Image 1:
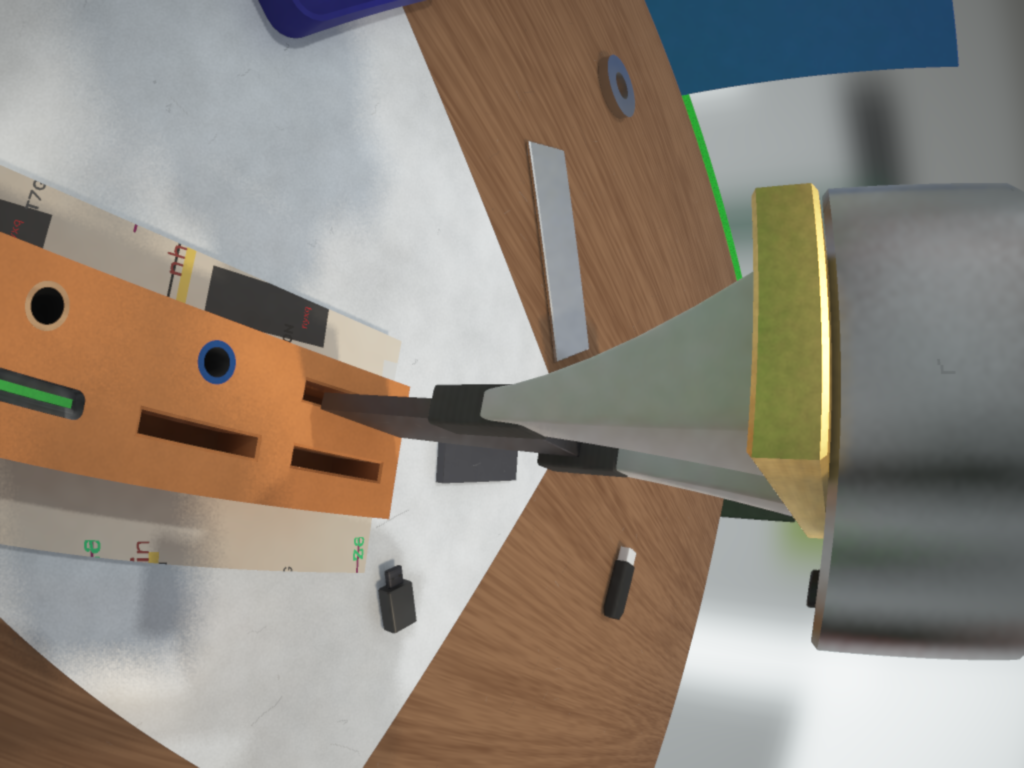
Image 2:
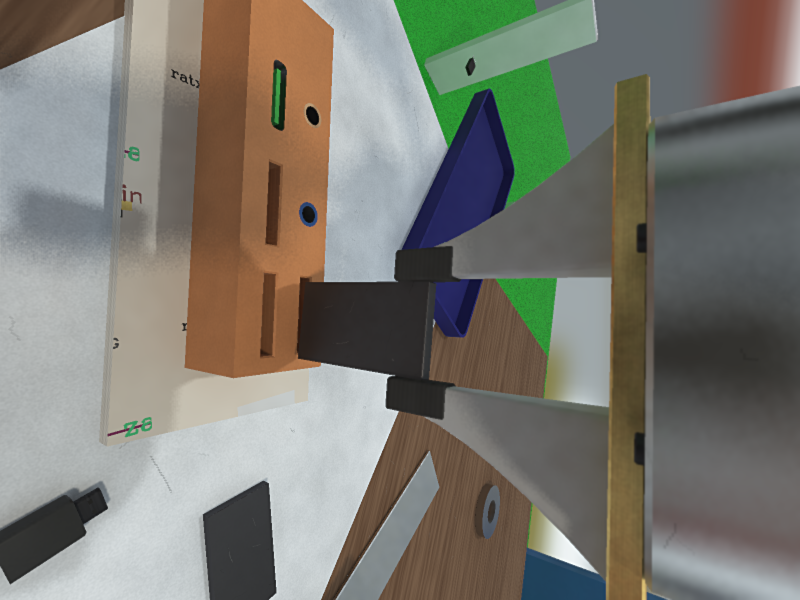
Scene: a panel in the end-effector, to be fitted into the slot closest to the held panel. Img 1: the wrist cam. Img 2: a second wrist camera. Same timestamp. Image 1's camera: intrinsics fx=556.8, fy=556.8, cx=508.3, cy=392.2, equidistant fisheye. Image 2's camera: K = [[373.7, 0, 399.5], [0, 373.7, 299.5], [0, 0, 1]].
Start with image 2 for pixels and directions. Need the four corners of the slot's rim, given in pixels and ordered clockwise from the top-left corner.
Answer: (301, 277), (310, 278), (307, 352), (297, 353)
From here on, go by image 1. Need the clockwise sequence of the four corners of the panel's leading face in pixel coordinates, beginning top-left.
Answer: (324, 392), (402, 423), (398, 437), (319, 409)
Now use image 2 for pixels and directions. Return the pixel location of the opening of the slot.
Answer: (304, 315)
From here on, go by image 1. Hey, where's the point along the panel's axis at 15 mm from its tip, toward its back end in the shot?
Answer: (405, 420)
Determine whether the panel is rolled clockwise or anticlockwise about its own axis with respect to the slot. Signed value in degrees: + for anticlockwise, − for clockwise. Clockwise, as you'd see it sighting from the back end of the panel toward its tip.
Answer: -4
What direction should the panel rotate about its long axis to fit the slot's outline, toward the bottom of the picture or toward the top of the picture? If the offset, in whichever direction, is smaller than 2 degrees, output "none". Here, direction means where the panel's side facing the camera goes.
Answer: down
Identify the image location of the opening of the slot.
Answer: (350, 403)
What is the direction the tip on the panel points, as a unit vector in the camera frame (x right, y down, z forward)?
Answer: [-0.83, -0.03, 0.55]
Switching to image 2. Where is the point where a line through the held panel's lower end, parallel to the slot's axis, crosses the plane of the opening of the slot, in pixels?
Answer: (298, 320)
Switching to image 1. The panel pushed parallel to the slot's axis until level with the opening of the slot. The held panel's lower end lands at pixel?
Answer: (353, 416)
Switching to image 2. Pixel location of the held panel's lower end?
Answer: (305, 320)
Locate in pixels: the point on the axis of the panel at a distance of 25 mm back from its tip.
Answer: (355, 324)
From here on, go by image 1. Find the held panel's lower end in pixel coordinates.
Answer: (363, 416)
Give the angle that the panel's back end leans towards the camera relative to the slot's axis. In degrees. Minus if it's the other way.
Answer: -1
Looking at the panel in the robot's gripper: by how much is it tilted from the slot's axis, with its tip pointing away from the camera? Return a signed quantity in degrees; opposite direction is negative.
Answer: -1
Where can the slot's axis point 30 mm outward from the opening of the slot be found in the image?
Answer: (436, 406)
